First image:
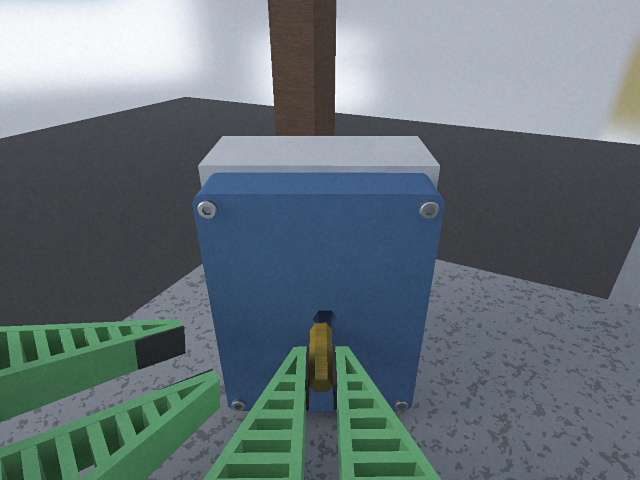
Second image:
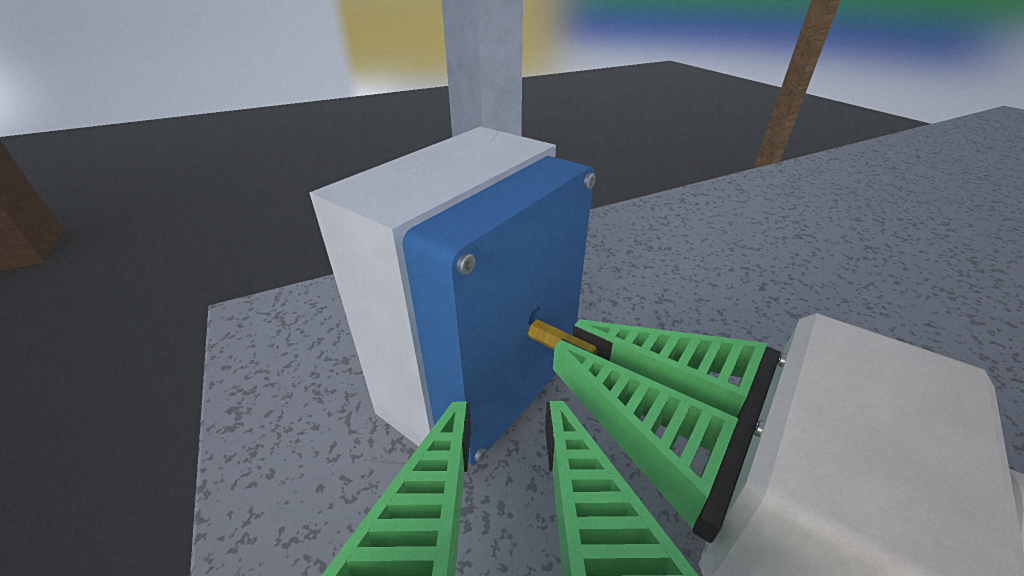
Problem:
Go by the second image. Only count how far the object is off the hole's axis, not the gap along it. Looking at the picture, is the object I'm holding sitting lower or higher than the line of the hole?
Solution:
lower
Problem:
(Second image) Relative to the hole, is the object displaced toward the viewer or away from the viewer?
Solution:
Away from the viewer
